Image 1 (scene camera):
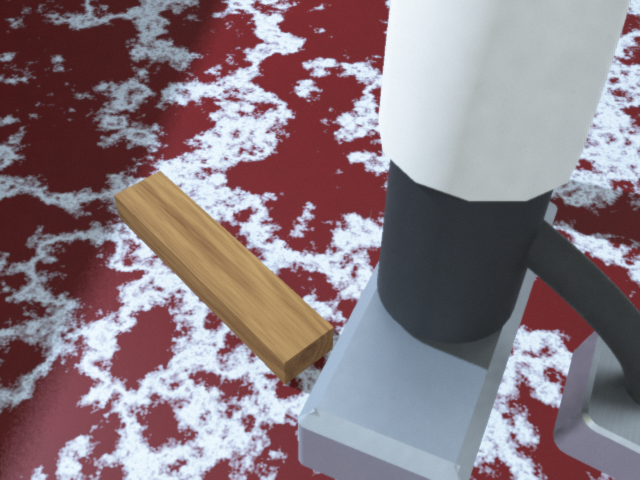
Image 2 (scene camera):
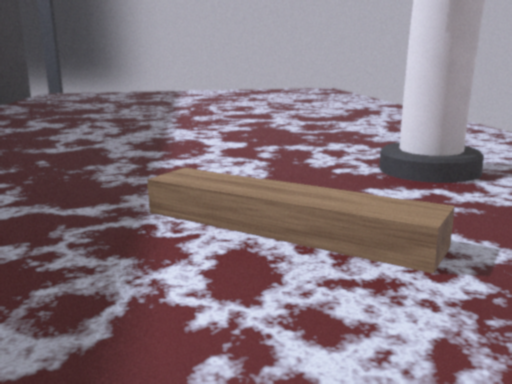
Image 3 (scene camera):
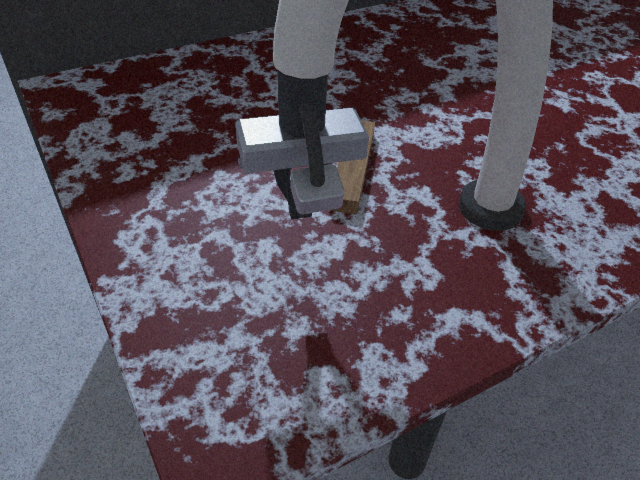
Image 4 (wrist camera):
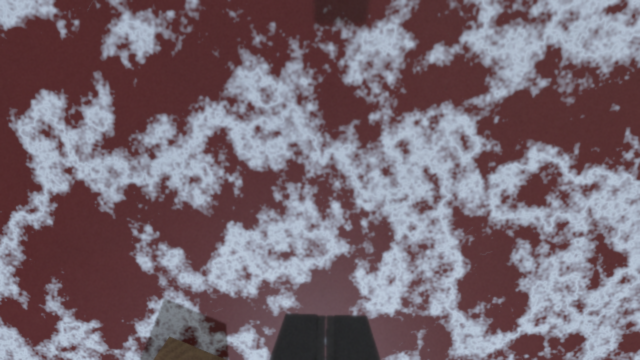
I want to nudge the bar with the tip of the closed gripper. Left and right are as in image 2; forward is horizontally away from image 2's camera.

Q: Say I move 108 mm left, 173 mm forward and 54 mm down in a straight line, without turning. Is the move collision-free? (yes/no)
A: yes
